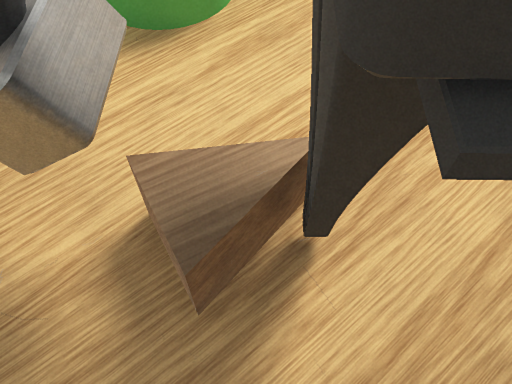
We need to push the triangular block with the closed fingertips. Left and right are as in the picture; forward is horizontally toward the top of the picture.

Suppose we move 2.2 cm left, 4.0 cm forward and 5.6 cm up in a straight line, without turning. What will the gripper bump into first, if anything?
The triangular block
